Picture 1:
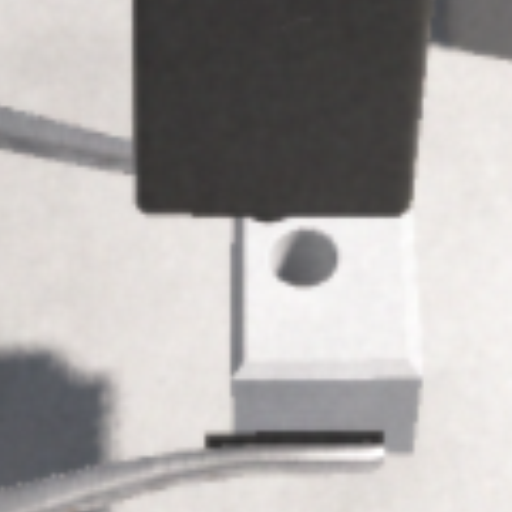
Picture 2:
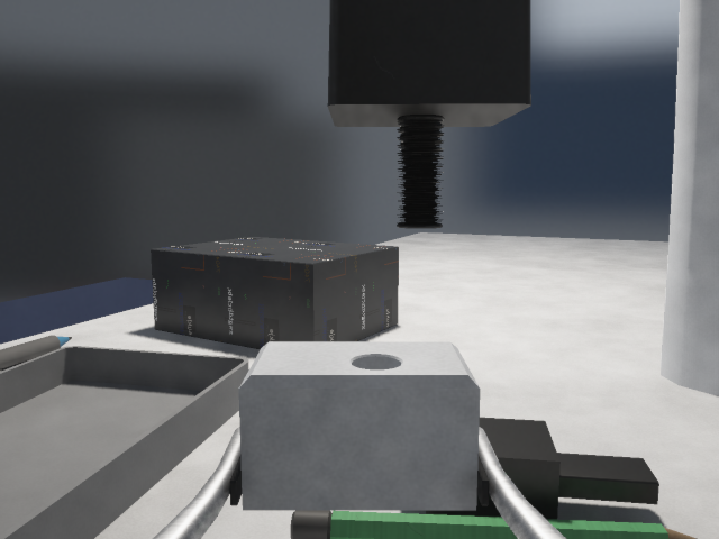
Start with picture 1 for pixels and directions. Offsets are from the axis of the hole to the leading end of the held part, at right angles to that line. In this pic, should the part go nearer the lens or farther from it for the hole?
Farther
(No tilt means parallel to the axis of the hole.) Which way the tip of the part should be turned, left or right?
It should be turned to the right.
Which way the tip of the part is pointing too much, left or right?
It points too much to the left.
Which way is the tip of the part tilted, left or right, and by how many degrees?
Left, 2 degrees
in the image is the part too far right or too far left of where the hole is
too far left
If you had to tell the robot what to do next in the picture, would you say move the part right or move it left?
I'd say move it right.
